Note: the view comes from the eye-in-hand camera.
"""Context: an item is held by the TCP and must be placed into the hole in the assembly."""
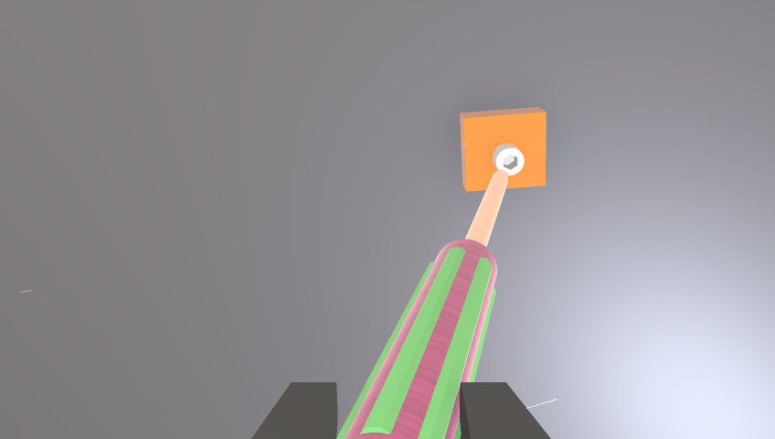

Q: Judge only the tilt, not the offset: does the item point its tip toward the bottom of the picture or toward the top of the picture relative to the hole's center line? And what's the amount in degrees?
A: 0.9° down
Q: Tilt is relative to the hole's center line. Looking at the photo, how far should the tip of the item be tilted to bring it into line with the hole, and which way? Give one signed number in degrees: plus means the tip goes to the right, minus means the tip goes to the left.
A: -15.6°
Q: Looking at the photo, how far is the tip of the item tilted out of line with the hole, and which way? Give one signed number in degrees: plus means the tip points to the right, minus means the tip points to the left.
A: 15.6°
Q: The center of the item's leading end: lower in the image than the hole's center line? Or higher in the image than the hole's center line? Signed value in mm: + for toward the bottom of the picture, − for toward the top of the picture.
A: 2.5
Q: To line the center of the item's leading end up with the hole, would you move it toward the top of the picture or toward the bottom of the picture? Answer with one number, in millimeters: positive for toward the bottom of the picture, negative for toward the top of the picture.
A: -2.5
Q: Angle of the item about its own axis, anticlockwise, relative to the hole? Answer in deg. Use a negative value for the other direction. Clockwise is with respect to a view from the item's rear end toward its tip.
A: -1.2
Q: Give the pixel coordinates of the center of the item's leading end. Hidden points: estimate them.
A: [501, 176]
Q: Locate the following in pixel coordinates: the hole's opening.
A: [510, 162]
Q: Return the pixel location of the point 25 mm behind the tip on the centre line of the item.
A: [493, 197]
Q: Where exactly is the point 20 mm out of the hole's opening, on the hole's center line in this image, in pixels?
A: [523, 177]
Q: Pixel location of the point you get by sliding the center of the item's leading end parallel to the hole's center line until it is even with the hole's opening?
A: [496, 169]
